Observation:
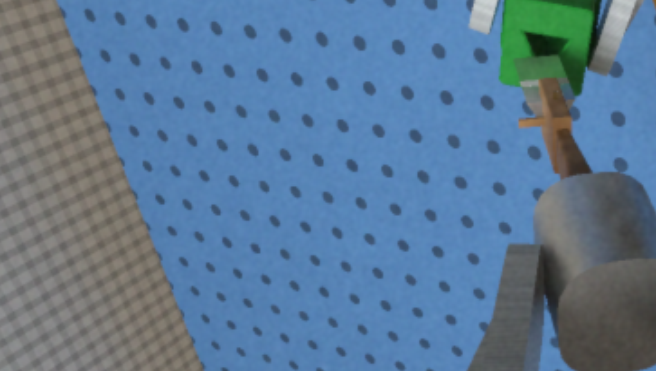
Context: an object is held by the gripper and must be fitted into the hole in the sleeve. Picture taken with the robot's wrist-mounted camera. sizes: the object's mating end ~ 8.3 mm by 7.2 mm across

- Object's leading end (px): (536, 68)
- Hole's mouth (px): (545, 49)
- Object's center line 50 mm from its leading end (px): (590, 226)
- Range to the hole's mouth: 17.6 cm
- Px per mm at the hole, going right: 5.4
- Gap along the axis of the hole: 0.6 cm
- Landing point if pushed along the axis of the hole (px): (538, 54)
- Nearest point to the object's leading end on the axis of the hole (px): (542, 63)
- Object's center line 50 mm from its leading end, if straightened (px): (506, 228)
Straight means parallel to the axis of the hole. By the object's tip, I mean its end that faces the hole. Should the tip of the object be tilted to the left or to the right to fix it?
The tip should be tilted to the right.
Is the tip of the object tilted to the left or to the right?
The tip is tilted to the left.
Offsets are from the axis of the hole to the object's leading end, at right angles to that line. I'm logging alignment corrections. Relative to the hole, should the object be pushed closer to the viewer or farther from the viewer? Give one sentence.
It should be pushed closer to the viewer.
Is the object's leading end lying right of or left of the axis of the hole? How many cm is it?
Left, 0.1 cm
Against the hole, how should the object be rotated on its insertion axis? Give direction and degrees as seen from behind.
Clockwise 8.8°
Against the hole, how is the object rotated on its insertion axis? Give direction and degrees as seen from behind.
Anticlockwise 8.8°
